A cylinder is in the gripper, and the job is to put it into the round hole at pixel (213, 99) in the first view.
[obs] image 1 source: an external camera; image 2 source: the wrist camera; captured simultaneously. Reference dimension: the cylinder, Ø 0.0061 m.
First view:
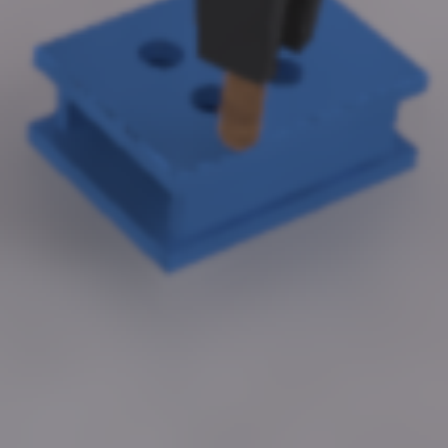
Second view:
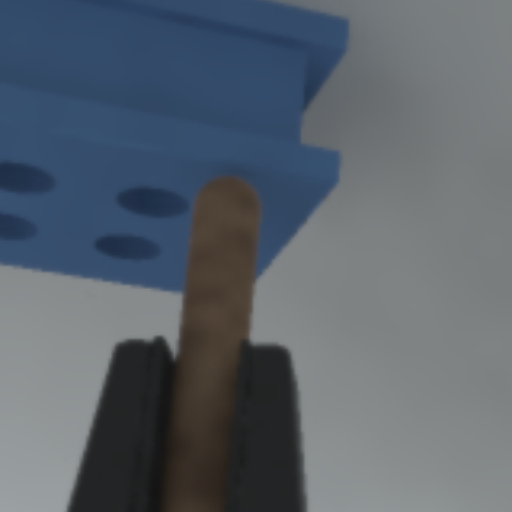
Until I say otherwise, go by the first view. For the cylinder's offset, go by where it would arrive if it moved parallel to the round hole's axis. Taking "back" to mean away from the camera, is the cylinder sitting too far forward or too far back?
too far forward

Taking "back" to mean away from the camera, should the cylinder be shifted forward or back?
back

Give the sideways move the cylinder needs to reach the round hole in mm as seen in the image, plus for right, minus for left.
-4.2 mm

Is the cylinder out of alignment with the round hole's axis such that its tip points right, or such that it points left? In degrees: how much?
left, 0.7°

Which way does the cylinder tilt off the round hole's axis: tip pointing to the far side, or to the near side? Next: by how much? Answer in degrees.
far side, 0.4°
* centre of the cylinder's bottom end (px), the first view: (237, 145)
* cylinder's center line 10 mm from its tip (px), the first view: (244, 90)
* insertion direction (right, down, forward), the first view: [-0.09, 0.84, 0.53]
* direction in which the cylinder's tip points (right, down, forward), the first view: [-0.10, 0.84, 0.54]
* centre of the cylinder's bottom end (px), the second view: (230, 179)
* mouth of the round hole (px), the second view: (152, 202)
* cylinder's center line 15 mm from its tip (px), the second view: (214, 336)
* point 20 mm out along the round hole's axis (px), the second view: (127, 402)
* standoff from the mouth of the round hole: 1.6 mm
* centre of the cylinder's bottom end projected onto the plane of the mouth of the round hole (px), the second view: (231, 164)
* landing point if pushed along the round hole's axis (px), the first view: (236, 153)

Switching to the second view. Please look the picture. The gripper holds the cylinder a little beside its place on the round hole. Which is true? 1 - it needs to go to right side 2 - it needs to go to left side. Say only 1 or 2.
2

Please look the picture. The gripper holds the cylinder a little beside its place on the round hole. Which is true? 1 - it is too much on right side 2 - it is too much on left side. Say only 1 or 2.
1
